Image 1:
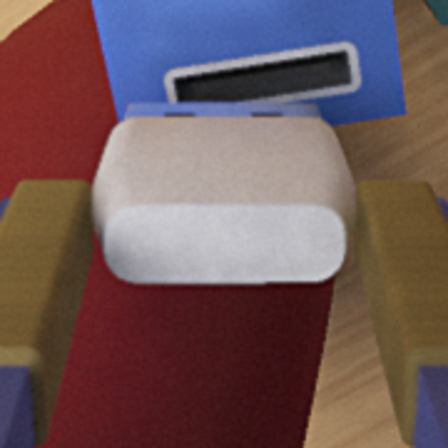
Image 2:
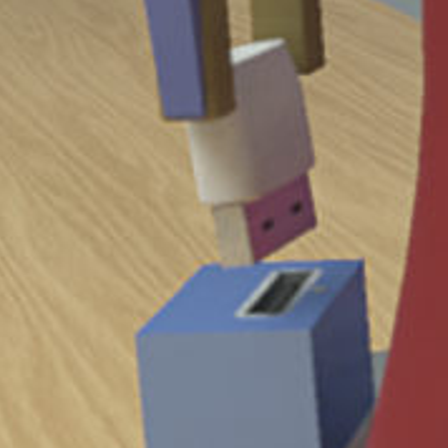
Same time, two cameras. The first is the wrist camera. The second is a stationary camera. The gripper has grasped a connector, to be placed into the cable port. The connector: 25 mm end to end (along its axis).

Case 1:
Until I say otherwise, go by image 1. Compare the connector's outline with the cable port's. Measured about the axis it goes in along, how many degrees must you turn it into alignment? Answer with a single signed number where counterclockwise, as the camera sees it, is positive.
+10 degrees
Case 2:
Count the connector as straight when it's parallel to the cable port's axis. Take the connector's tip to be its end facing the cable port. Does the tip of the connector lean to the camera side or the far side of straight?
It leans to the far side, by 6°.
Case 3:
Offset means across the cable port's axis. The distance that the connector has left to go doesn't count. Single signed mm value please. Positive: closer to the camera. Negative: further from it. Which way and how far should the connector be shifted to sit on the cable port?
1
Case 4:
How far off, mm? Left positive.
5 mm
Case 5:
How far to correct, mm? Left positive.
-5 mm
